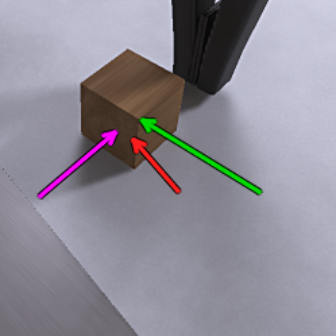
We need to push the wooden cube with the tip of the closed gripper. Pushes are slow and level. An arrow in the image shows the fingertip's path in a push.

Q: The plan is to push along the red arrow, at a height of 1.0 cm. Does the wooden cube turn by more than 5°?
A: Yes
